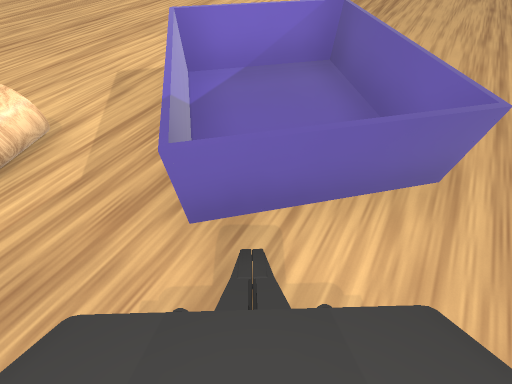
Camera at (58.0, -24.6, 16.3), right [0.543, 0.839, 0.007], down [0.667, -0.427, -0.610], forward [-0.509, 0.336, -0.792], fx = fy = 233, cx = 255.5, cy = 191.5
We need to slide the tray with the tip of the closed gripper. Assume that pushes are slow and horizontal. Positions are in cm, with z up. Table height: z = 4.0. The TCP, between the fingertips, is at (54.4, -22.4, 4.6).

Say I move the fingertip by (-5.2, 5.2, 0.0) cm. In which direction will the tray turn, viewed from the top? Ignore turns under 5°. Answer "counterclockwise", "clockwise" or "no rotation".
no rotation
